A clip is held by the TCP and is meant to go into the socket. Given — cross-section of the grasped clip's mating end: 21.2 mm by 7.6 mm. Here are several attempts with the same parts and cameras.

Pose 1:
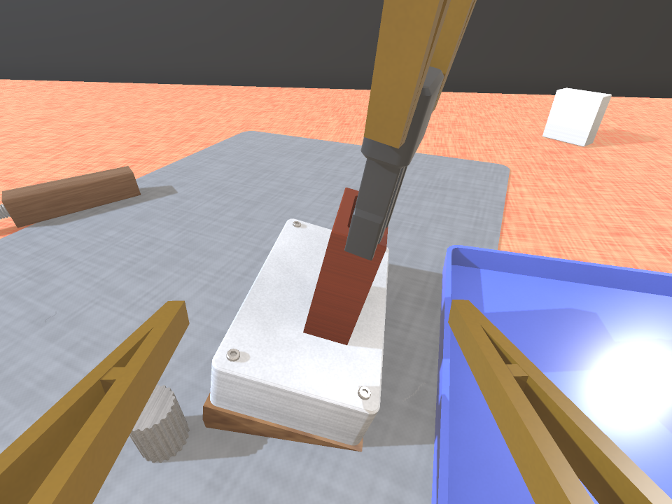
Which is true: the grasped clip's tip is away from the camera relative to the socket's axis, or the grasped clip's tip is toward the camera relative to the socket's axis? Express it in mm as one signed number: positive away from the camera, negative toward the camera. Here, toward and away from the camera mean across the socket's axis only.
-13.4
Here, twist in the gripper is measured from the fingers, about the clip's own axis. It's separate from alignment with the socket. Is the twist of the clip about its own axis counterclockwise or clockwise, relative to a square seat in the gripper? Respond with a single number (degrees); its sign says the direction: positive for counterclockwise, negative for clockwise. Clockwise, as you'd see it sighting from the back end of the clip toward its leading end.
4
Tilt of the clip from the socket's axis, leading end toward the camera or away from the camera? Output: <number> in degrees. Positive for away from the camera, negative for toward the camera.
3

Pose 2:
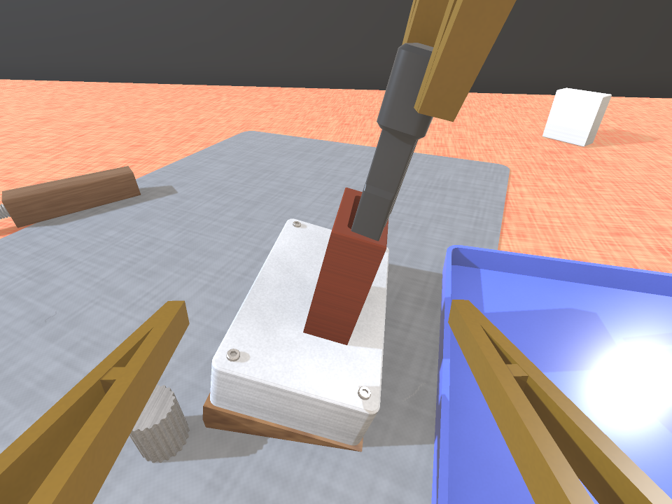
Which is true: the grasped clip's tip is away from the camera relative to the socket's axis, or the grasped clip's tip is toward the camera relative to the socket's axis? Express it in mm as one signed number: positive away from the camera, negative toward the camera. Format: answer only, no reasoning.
-11.7
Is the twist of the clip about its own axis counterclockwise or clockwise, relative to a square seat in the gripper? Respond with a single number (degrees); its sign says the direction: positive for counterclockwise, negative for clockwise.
-18
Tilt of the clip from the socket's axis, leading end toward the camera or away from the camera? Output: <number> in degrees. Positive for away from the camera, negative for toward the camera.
-2
